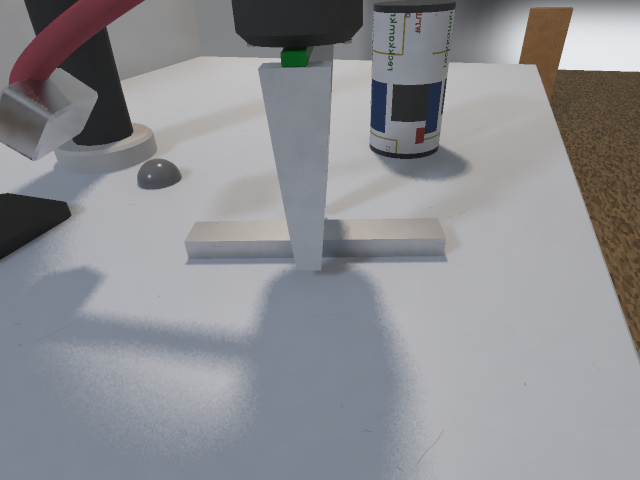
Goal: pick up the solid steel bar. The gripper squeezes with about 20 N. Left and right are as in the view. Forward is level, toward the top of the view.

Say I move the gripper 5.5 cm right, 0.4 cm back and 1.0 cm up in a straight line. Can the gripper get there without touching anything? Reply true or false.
true
